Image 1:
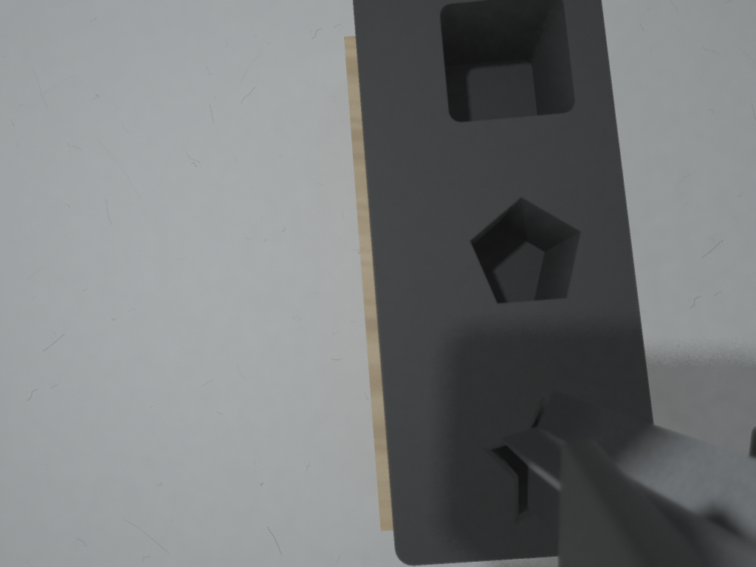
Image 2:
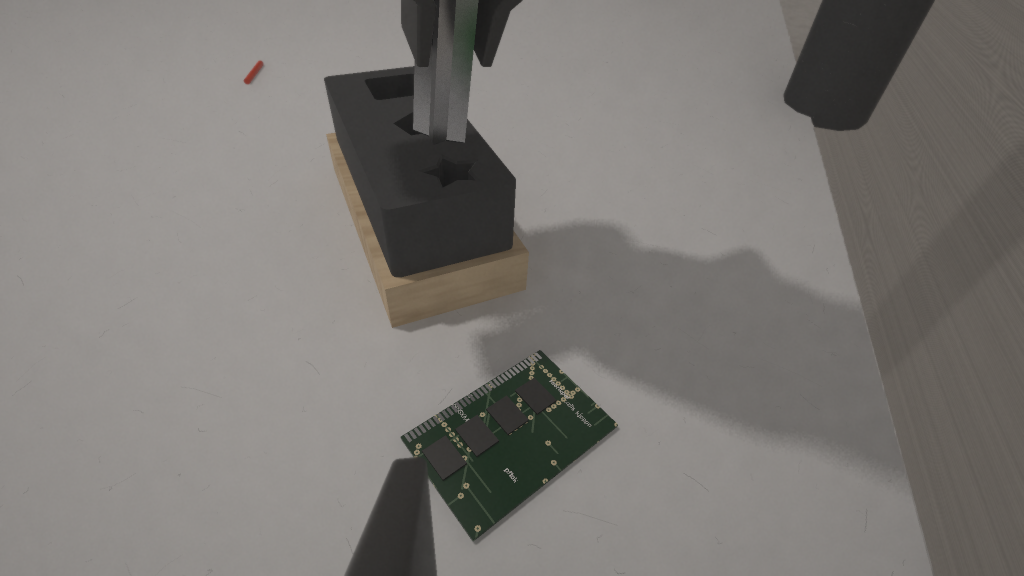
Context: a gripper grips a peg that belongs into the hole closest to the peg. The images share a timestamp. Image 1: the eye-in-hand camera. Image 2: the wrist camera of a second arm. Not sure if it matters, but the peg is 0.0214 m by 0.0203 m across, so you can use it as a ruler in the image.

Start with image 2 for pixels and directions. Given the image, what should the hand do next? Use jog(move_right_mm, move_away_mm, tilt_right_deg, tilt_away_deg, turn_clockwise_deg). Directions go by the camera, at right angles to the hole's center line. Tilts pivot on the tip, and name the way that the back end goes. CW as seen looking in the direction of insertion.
jog(3.4, -5.0, -6, 0, 0)

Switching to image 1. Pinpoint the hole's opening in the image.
(549, 465)

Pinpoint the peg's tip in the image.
(556, 451)

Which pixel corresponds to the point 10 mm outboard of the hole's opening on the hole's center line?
(563, 477)

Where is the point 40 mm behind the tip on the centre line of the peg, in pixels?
(698, 538)

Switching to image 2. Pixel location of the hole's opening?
(451, 170)

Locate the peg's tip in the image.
(441, 134)

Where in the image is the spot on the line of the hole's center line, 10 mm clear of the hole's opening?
(450, 148)

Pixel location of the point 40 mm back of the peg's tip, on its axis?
(447, 29)

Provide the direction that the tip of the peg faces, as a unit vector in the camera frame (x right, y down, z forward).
[-0.16, 0.72, 0.67]

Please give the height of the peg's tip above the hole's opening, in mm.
13 mm

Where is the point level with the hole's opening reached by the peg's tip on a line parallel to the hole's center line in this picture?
(443, 164)

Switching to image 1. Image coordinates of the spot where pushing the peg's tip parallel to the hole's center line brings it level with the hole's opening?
(537, 437)
